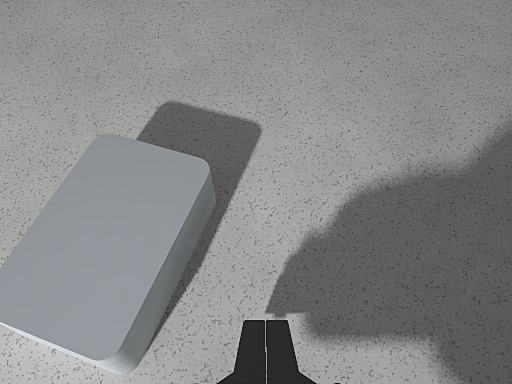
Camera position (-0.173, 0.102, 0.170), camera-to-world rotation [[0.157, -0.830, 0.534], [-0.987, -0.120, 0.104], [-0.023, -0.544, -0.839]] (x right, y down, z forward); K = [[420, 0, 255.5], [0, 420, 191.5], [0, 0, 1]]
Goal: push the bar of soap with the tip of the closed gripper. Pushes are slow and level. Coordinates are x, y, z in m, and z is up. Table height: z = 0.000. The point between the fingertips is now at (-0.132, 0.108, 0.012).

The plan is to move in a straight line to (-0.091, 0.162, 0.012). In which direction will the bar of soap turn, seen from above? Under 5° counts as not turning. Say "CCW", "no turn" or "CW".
CCW

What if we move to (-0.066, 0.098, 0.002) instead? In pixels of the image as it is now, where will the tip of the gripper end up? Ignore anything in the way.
(308, 198)
